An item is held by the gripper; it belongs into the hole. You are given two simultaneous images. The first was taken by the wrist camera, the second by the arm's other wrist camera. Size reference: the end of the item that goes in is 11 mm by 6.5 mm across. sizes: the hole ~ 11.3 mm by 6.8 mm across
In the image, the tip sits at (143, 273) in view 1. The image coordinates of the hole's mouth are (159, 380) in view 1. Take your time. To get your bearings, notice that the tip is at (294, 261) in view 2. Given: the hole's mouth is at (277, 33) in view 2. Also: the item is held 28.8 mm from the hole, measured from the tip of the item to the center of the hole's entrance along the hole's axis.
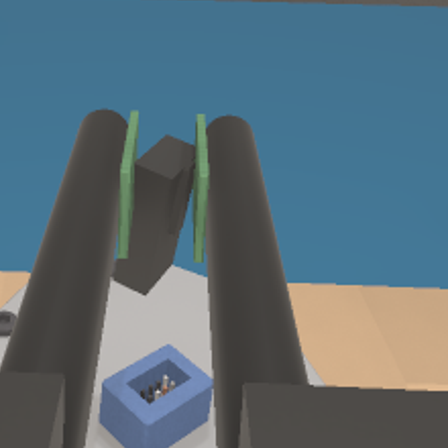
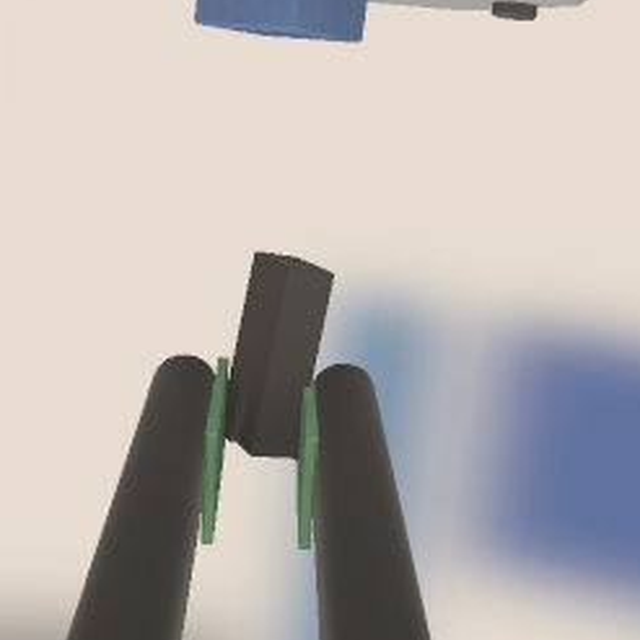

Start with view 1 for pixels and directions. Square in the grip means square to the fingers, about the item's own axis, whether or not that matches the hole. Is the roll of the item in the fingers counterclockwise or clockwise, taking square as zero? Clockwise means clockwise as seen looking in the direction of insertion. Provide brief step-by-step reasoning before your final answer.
Across its tip, its midline runs from (127, 265) to (159, 280)
Square in the fingers, that would run from (125, 270) to (161, 276)
So it's rolled about 25° clockwise
Answer: clockwise
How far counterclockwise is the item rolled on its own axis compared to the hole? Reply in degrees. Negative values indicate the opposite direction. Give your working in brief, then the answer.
Across its tip, its midline runs from (127, 265) to (159, 280)
Matched to the hole, that would run from (131, 262) to (155, 283)
So it's rolled about 21° counterclockwise
Answer: 21
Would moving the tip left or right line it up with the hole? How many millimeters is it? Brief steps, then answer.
Tip at (143, 273), hole at (159, 380)
Gap along the axis ≈ 28.8 mm
Pushed straight in, it lands at (128, 399)
Its miss has a component of 28.0 px left
Scale that way ≈ 5.17 px/mm
Offset = 28.0 / 5.17 = 5.4 mm
Answer: right, 5.4 mm
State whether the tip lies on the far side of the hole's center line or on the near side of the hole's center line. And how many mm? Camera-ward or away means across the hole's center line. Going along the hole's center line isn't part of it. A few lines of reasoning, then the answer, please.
View 1: tip at (143, 273), hole at (159, 380)
View 2: tip at (294, 261), hole at (277, 33)
Let g be the gap along the axis, d the offset away from view 1's camera, and s the offset to the right in view 1
s ≈ -5.4 mm
In view 1 it looks 17.2 mm out along the axis: 0.74 g + 0.67 d + 0.01 s = 17.2
In view 2 it looks 28.5 mm out along the axis: 1.0 g + 0.05 d = 28.5
Solving: g = 28.8 mm, d = -6.1 mm
Answer: near side, 6.1 mm
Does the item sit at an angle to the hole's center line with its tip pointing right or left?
left
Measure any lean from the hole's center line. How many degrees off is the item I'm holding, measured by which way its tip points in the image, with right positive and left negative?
-5°
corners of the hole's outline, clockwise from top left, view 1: (125, 383), (168, 358), (191, 378), (149, 404)
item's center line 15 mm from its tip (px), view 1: (158, 203)
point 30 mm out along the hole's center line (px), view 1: (175, 252)
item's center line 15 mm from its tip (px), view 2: (271, 372)
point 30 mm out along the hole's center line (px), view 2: (250, 258)
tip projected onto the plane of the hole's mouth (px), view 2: (322, 36)
